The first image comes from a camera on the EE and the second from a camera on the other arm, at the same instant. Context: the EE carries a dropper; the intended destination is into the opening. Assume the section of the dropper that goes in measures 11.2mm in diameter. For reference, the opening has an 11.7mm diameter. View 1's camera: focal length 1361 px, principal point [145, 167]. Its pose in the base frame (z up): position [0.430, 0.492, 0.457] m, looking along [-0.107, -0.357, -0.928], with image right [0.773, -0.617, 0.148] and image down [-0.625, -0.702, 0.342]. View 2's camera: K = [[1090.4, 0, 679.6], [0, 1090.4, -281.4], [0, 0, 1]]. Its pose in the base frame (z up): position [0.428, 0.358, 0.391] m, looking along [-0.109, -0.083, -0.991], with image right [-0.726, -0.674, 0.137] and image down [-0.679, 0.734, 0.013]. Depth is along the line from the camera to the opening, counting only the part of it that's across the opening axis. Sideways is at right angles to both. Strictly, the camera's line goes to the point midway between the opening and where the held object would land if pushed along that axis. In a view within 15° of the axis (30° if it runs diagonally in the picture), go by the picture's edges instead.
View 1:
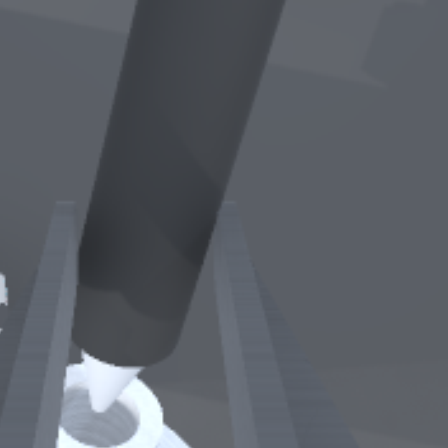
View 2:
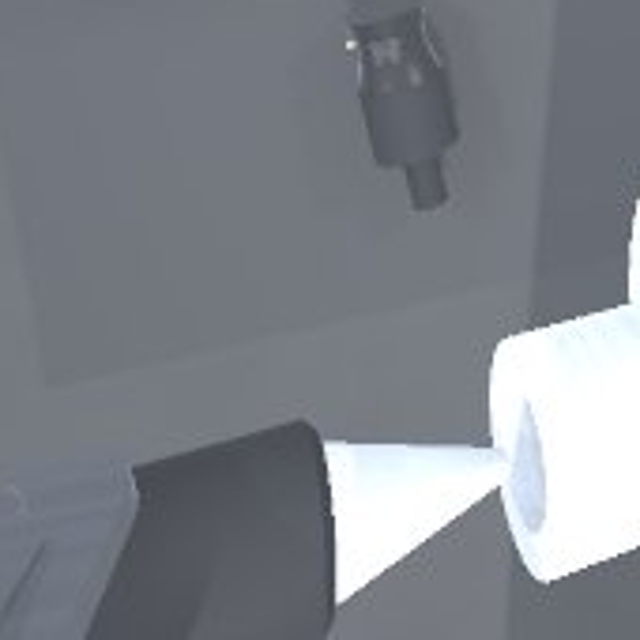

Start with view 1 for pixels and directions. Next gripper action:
It's lined up and straight, so guide it straight in.
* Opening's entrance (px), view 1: [98, 413]
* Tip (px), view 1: [99, 406]
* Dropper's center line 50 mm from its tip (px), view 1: [178, 116]
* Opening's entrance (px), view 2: [522, 455]
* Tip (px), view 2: [505, 463]
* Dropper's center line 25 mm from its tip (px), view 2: [188, 567]
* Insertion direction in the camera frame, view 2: [0.88, 0.00, 0.47]
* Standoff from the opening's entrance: 2 mm
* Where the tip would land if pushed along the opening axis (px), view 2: [523, 456]
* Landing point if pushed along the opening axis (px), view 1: [97, 414]
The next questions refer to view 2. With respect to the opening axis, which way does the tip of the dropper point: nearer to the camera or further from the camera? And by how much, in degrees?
0°
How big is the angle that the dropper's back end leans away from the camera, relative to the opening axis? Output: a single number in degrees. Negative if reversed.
0
